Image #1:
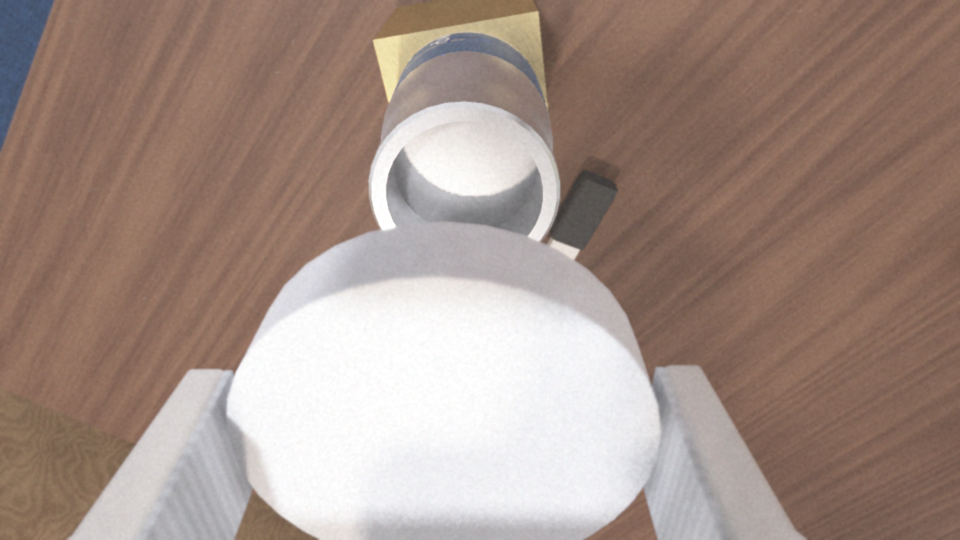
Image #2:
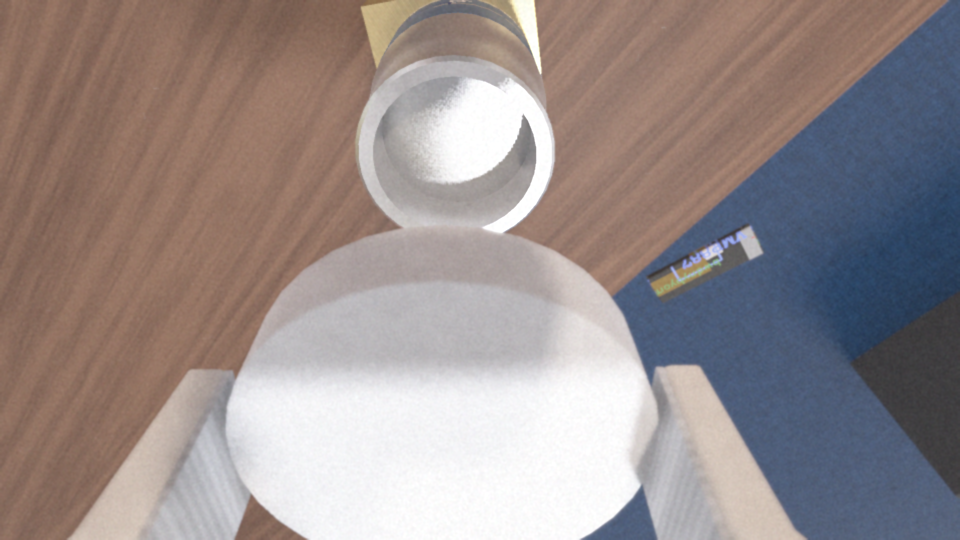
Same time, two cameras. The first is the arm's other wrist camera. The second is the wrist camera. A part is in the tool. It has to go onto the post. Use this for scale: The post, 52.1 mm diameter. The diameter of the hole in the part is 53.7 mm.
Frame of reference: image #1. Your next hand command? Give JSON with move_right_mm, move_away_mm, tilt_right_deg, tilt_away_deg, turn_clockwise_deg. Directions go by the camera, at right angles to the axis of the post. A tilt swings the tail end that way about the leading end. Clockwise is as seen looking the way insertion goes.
{"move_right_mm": 0.9, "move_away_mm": 5.7, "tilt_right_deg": 1, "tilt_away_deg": 0, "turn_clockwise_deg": 0}
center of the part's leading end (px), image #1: [449, 385]
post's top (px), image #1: [464, 198]
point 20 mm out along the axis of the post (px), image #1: [462, 235]
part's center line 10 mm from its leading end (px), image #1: [445, 436]
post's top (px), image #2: [455, 160]
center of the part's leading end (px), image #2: [447, 387]
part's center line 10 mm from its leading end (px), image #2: [446, 439]
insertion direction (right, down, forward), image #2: [-0.01, -0.55, 0.83]
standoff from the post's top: 7.61 cm
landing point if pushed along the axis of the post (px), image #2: [457, 180]
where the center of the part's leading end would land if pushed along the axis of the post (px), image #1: [462, 178]

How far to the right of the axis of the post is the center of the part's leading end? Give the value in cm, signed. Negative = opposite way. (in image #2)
0.10

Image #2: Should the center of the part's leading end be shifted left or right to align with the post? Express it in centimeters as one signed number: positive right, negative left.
-0.10
